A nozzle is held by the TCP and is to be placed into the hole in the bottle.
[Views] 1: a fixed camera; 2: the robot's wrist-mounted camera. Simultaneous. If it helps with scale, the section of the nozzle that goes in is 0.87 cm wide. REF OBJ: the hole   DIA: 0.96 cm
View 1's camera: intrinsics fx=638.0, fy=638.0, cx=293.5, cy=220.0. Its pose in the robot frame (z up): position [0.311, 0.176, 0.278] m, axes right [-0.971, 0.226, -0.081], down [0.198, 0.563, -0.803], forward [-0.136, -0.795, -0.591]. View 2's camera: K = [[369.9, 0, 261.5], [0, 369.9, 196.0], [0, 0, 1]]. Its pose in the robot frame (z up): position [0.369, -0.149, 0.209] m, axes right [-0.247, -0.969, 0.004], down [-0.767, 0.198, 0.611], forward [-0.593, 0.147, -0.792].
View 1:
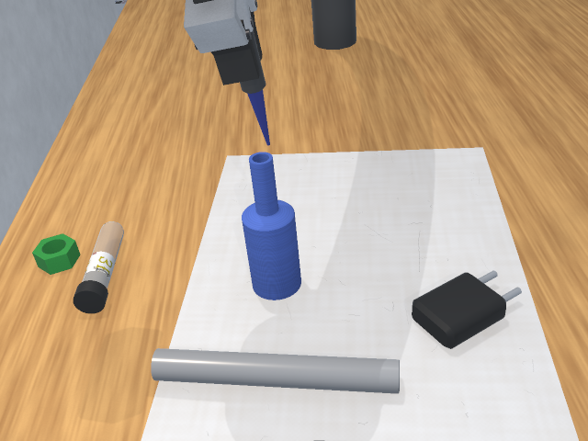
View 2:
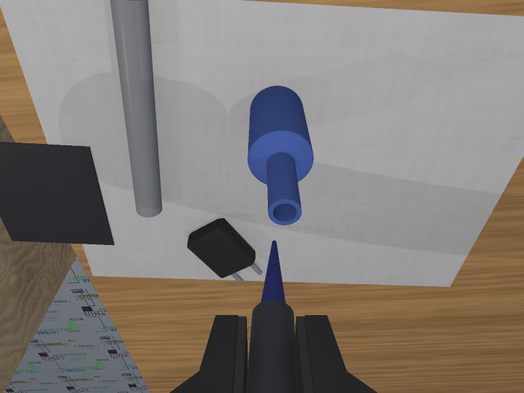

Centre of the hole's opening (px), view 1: (260, 158)
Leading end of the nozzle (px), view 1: (268, 144)
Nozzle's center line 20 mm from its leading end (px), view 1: (260, 113)
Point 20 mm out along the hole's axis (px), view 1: (256, 126)
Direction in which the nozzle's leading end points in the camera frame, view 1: [0.19, 0.77, 0.62]
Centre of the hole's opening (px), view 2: (284, 212)
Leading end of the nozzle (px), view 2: (274, 242)
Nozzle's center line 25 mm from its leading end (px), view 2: (273, 289)
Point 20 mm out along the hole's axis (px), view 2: (287, 248)
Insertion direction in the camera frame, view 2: [0.00, -0.61, 0.79]
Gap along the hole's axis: 10.8 mm
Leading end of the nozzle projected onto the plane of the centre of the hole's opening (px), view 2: (273, 223)
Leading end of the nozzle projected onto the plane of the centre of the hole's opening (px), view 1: (270, 161)
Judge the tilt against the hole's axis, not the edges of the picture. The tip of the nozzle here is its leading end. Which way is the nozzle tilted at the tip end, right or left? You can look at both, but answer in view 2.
Right
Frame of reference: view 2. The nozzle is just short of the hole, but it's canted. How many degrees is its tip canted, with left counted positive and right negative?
-2°
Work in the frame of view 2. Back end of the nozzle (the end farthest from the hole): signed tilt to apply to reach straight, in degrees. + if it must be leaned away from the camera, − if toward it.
6°
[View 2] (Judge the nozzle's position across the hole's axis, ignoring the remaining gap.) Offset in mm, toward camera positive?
-5.5 mm
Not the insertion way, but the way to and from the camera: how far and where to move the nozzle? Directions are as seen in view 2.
5.5 mm closer to the camera
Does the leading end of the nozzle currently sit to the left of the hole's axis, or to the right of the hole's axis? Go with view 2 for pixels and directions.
Left
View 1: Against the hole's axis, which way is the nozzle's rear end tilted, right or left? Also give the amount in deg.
7° left
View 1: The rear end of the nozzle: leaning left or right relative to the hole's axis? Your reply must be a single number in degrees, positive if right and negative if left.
-7
